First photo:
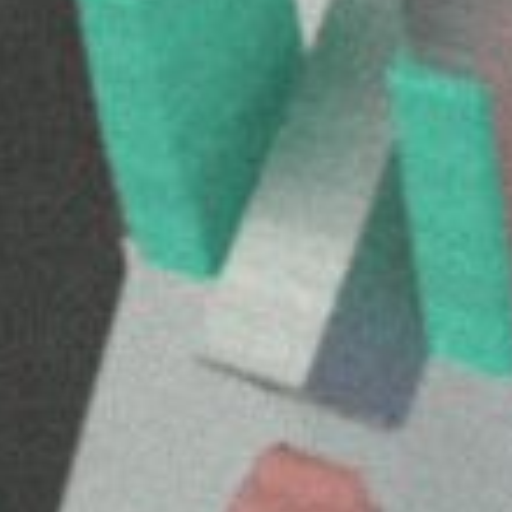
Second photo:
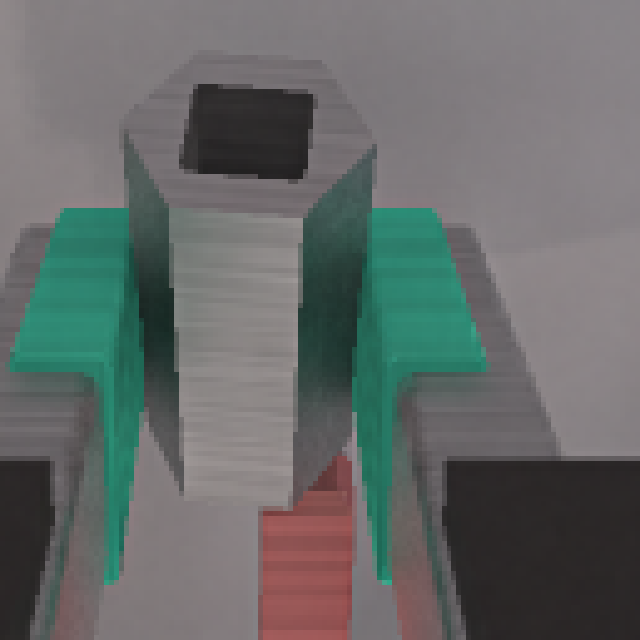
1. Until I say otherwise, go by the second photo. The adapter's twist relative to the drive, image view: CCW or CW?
CW
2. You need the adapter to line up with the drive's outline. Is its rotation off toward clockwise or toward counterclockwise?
It's off toward clockwise.
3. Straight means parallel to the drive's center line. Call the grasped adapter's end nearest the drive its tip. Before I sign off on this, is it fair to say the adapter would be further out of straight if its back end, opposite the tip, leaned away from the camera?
No
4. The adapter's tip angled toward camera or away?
away
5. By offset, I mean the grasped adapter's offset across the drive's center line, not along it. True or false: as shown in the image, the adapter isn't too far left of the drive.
False
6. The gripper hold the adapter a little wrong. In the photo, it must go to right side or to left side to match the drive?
Right side
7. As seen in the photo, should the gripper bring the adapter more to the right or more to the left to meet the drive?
It should bring it more to the right.
